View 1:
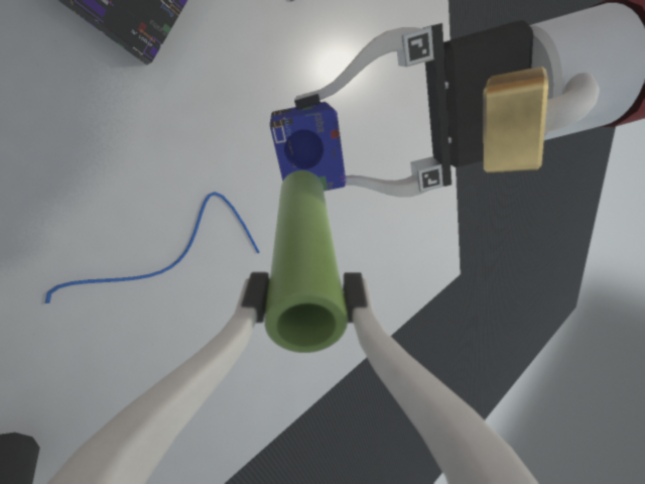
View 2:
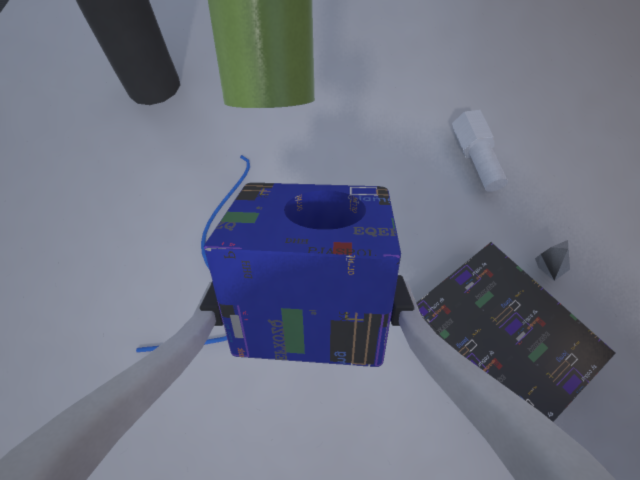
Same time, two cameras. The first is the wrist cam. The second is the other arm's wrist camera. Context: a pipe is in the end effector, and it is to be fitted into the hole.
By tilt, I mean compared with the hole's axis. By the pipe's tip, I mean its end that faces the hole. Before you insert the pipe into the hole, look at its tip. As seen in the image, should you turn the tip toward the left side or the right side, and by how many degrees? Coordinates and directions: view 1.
The left side, 3.0 degrees
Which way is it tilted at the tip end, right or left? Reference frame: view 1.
right
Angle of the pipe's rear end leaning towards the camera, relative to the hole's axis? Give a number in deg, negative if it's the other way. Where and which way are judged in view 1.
-0.9
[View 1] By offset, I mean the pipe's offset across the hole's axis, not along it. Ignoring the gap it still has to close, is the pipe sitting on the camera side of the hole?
No
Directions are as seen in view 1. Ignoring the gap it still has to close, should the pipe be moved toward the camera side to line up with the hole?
Yes
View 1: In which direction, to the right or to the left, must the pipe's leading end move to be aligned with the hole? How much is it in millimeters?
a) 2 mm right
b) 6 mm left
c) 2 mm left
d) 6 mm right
d
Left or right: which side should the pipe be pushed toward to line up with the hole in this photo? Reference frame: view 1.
right
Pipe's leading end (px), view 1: (302, 191)
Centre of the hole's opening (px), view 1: (304, 150)
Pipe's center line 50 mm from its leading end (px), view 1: (303, 234)
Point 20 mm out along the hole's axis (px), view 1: (306, 158)
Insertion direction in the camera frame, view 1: [-0.12, -0.48, 0.87]
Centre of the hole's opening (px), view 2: (325, 208)
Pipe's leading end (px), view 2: (270, 100)
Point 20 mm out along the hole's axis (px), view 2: (325, 141)
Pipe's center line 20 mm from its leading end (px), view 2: (261, 9)
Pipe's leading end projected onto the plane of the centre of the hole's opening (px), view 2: (278, 197)
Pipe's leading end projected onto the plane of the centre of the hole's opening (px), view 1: (299, 175)
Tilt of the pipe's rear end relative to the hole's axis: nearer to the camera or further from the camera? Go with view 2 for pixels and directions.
Further
